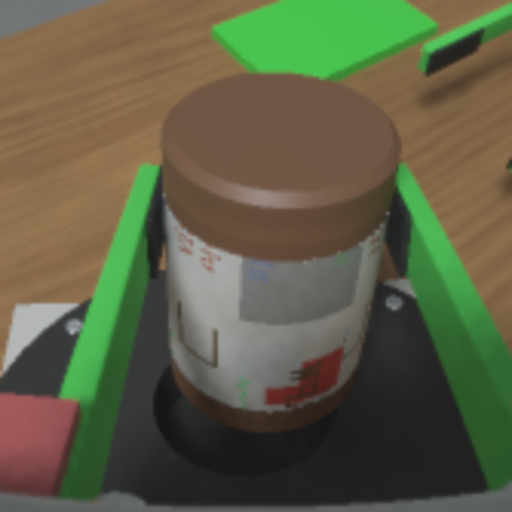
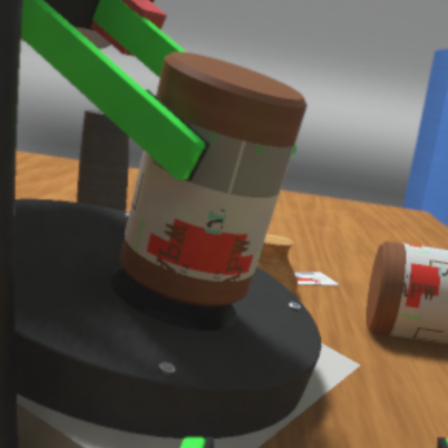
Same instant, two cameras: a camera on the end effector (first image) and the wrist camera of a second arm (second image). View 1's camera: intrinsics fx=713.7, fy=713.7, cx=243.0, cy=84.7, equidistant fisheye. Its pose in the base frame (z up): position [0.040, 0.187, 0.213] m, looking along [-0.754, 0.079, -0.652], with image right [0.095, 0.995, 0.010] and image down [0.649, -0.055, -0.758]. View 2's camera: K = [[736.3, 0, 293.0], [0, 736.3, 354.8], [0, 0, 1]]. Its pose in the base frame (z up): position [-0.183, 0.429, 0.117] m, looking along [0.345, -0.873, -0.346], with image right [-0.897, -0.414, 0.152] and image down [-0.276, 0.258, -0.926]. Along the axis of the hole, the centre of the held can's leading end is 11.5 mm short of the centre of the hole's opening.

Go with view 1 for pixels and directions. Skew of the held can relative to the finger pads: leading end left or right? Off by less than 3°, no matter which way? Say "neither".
neither
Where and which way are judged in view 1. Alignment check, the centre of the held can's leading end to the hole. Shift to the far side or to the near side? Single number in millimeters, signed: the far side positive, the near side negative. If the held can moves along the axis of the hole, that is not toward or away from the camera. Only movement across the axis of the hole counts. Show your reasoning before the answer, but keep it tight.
View 1: leading end at [263, 361], hole at [245, 399]
View 2: leading end at [184, 277], hole at [175, 297]
Let g be the gap along the axis, d the offset away from view 1's camera, and s the offset to the right in view 1
s ≈ 4.9 mm
In view 1 it looks 10.2 mm out along the axis: 0.6 g + 0.8 d - 0.02 s = 10.2
In view 2 it looks 8.0 mm out along the axis: 0.92 g - 0.22 d - 0.33 s = 8.0
Solving: g = 11.5 mm, d = 4.3 mm
So: -4.3
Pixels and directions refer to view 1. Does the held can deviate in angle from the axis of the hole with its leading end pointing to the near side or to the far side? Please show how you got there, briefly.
Leading end at [263, 361]
50 mm back along its center line: [275, 215]
If it were straight, that would be at [265, 212]
The difference has a component of 3.8 px to the near side
At about 2.83 px/mm, that's 3.8 / 2.83 = 1.3 mm
Its back end leans asin(1.3 / 50) = 1° that way, so its leading end points to the far side
So: far side
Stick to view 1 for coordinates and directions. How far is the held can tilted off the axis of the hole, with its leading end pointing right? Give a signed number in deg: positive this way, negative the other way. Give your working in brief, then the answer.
Leading end at [263, 361]
50 mm back along its center line: [275, 215]
If it were straight, that would be at [265, 212]
The difference has a component of 10.5 px right
At about 4.62 px/mm, that's 10.5 / 4.62 = 2.3 mm
Its back end leans asin(2.3 / 50) = 3° that way, so its leading end points left
So: -3
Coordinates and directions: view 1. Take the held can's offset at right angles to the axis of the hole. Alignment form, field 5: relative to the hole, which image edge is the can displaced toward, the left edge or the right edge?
Right edge
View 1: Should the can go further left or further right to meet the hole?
left
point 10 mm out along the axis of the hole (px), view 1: [244, 376]
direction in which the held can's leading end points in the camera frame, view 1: [-0.03, 0.87, 0.49]
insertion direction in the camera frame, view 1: [0.01, 0.89, 0.46]
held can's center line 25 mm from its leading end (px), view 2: [201, 214]
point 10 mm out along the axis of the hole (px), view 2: [183, 273]
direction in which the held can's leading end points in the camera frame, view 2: [-0.31, 0.84, 0.44]
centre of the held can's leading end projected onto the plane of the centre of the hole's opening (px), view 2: [175, 304]
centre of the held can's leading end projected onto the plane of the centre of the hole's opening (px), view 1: [263, 387]
